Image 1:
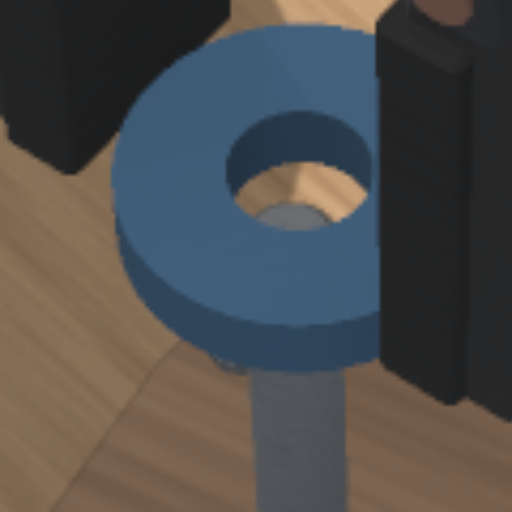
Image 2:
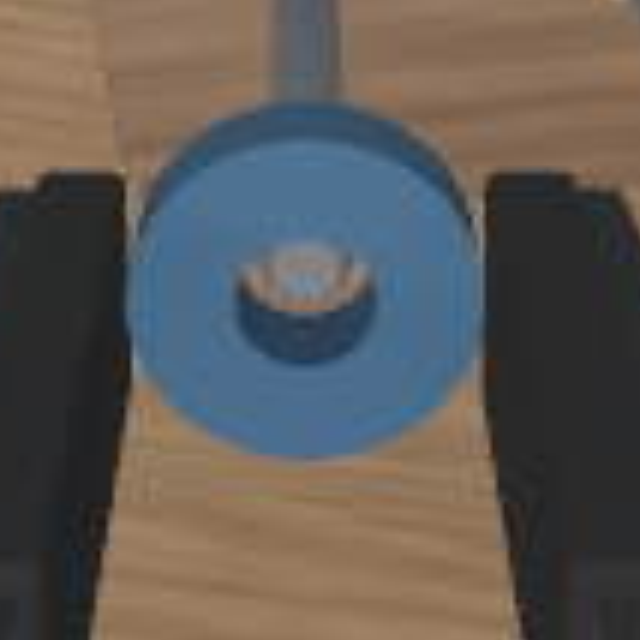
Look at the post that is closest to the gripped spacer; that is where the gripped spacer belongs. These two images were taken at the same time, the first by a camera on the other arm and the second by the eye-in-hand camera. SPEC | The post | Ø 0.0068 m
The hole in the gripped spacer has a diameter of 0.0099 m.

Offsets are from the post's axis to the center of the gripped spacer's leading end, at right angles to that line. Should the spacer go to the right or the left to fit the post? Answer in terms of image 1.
It should go to the left.
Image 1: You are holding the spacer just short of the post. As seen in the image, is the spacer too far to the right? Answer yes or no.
Yes
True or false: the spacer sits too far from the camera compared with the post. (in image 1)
True
